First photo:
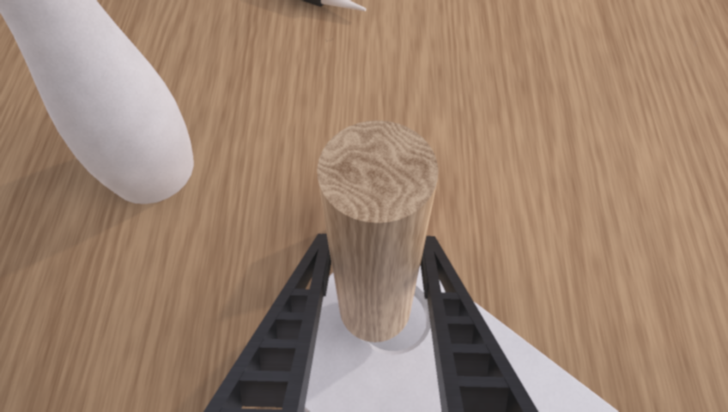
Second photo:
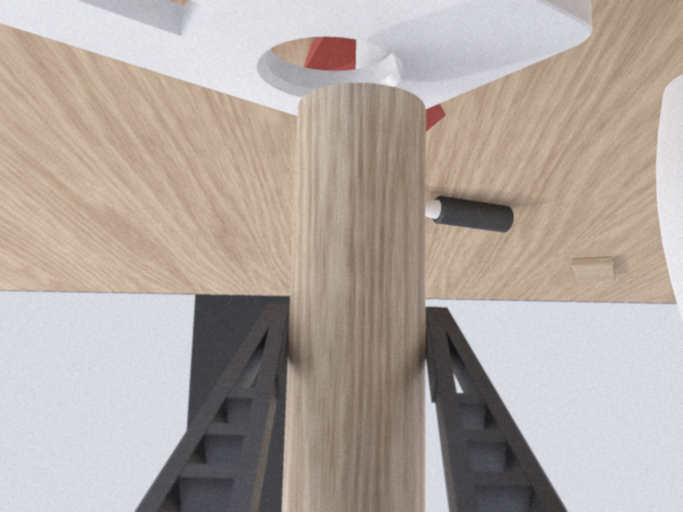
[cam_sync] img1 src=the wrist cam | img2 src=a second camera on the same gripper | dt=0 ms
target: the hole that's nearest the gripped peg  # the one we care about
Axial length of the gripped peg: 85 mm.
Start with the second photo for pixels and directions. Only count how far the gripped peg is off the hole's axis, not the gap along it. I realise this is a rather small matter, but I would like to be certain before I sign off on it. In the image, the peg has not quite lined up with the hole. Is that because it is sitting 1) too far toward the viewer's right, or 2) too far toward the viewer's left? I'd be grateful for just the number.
1
